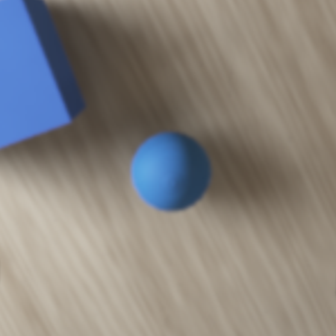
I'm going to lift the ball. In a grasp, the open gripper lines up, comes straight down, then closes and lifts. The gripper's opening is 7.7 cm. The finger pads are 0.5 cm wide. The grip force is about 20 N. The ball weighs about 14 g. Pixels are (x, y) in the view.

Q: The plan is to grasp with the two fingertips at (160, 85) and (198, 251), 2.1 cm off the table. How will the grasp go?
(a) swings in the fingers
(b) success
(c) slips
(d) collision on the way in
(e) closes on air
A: b
